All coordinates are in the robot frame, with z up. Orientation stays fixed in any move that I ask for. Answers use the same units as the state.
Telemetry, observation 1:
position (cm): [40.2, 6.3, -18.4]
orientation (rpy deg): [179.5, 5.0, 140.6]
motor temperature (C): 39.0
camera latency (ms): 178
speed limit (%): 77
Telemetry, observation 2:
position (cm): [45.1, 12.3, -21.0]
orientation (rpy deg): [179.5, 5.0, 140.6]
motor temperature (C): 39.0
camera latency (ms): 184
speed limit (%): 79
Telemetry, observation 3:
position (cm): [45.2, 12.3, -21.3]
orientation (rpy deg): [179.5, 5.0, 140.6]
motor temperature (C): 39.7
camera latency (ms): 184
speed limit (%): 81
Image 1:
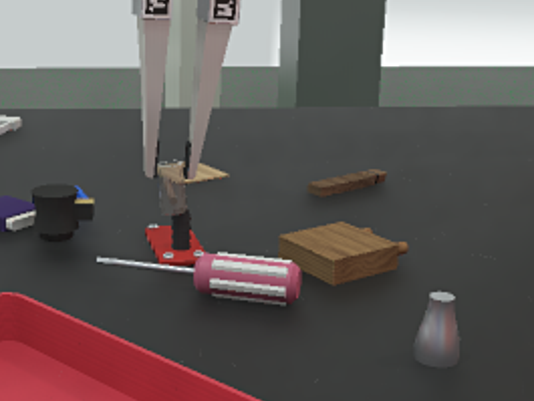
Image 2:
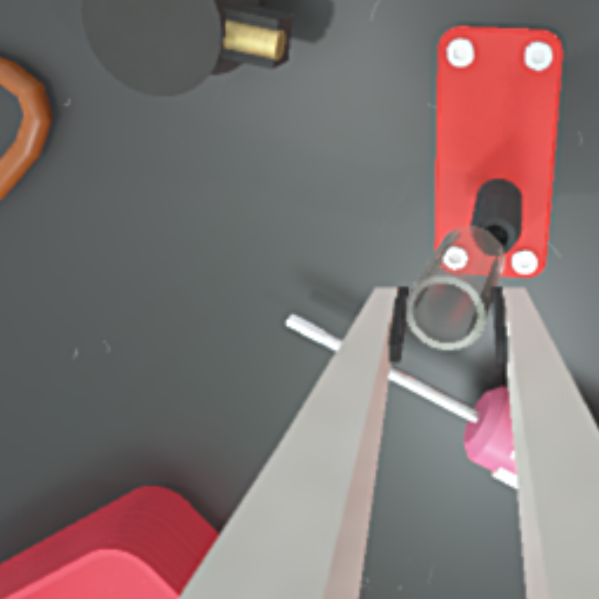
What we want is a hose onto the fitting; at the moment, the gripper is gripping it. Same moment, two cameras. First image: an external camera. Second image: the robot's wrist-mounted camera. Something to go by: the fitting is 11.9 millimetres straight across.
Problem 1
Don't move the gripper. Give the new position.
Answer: [45.2, 12.3, -21.3]
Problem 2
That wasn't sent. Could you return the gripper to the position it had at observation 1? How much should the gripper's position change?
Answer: [-5.0, -6.0, 2.9]
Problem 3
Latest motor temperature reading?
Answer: 39.7 C
